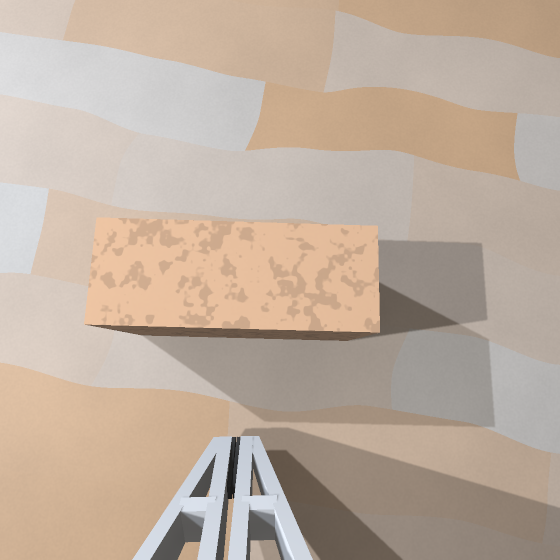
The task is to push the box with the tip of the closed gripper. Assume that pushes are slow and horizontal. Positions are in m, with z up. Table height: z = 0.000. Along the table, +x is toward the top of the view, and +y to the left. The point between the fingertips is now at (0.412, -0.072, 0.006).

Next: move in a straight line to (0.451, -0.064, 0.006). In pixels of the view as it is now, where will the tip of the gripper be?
(211, 298)

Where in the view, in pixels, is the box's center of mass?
(241, 288)

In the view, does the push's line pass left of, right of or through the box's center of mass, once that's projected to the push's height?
Left of it

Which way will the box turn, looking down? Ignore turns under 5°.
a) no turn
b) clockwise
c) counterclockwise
b
